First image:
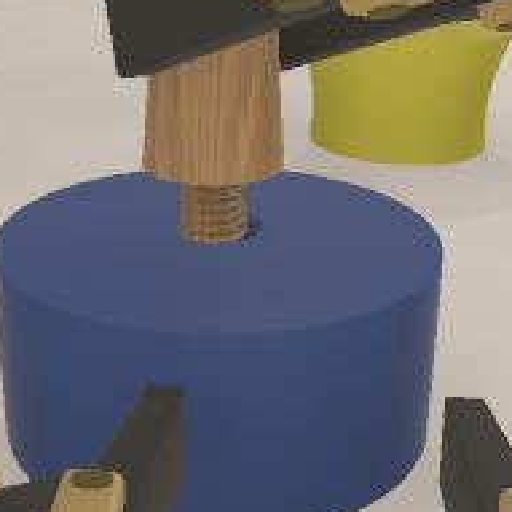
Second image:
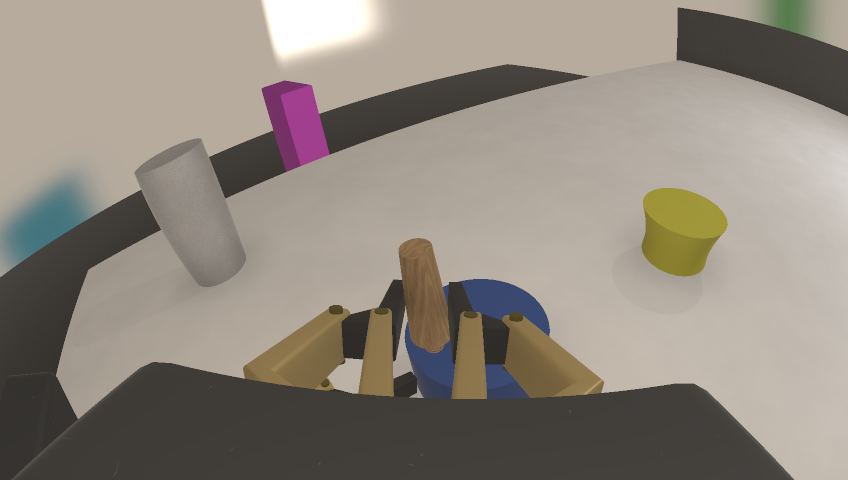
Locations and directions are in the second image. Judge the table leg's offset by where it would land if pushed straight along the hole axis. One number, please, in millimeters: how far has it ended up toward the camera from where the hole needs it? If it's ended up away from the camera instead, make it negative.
+19.4 mm

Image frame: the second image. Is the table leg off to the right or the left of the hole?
It's off to the left.

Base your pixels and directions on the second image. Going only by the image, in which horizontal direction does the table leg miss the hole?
Leftward

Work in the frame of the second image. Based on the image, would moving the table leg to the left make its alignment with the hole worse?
Yes
